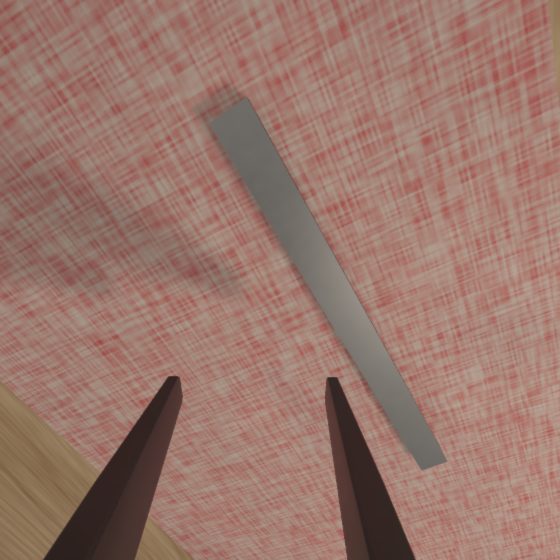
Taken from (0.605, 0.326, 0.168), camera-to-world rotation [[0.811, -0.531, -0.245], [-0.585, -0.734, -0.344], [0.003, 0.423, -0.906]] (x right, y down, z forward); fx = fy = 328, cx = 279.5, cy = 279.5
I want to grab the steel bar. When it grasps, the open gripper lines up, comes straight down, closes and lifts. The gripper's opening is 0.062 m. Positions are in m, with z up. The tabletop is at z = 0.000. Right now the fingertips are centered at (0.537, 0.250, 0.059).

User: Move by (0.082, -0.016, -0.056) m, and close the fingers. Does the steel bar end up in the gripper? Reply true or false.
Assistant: false
